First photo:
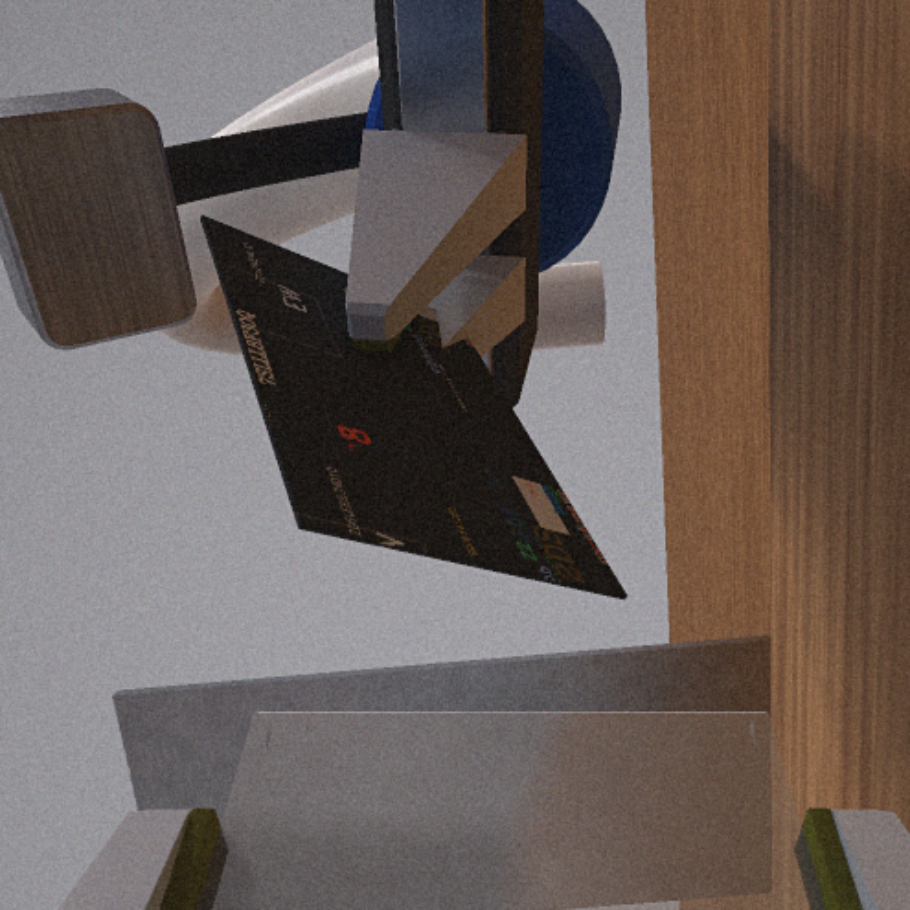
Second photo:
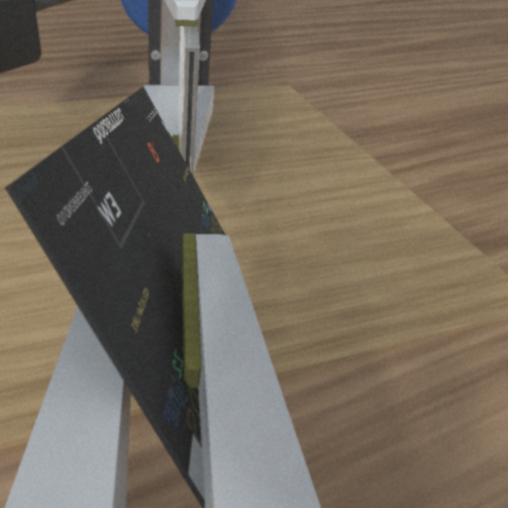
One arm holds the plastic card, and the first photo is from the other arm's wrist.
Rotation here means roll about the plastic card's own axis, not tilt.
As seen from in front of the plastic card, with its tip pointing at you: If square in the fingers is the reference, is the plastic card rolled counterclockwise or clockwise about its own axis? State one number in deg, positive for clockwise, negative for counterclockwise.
29.6
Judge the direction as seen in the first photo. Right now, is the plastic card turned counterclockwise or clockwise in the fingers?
Clockwise
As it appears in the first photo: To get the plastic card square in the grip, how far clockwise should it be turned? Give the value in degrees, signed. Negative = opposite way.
-29.6
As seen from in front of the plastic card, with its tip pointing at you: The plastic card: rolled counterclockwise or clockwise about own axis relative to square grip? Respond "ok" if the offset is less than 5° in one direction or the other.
Clockwise
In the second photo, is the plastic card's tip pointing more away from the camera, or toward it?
Away
